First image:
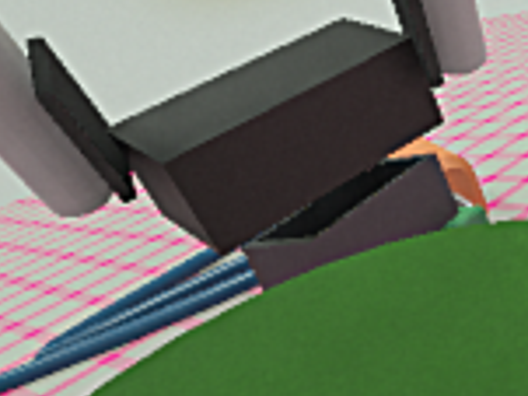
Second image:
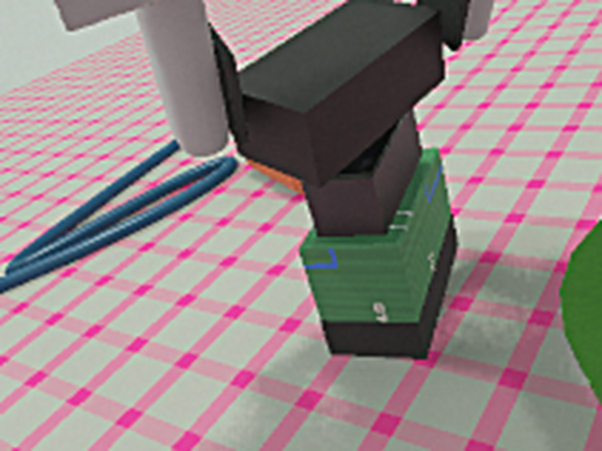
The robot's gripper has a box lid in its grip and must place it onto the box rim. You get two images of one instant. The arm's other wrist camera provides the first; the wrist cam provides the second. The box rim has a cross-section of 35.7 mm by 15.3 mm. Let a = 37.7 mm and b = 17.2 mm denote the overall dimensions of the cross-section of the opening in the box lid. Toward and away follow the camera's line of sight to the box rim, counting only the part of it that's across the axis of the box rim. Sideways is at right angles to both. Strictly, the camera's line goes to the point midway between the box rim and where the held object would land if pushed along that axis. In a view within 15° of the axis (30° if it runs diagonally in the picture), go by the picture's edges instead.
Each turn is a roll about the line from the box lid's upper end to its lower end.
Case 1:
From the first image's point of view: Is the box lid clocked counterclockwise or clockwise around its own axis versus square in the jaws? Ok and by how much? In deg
Counterclockwise, 21°
